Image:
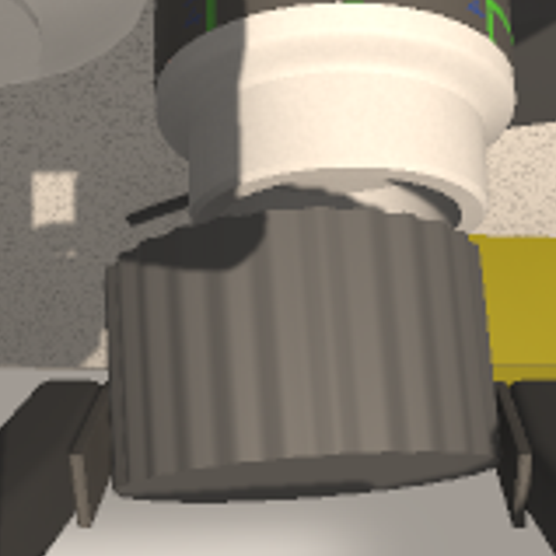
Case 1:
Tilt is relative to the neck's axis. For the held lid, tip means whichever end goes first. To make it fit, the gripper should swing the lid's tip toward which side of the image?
Right
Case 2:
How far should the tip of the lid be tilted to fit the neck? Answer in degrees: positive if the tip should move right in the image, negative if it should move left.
+2.5°
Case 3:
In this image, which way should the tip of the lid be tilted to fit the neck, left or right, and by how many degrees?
Right, 2.5 degrees
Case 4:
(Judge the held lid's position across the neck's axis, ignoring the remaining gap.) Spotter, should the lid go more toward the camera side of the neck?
No
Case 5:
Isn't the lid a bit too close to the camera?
Yes
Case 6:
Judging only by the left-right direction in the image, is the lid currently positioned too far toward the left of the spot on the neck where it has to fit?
Yes
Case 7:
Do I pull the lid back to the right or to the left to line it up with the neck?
right
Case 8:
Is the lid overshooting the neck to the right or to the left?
left
